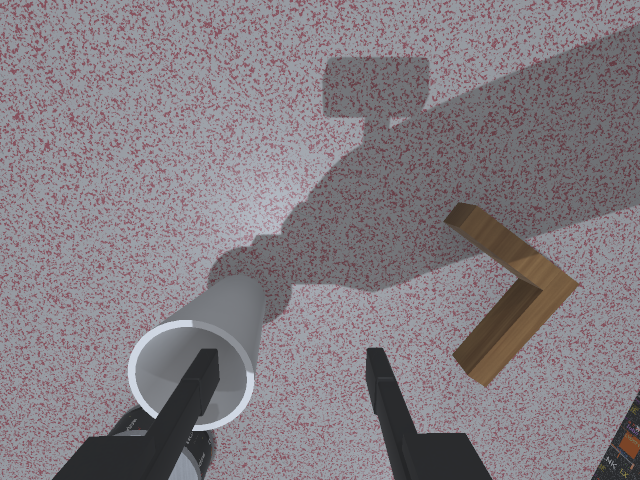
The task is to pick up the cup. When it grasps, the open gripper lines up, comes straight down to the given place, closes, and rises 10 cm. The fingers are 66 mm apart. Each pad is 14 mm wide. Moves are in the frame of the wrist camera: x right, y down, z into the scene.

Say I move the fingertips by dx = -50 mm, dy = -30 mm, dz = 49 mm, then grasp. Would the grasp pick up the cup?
No.
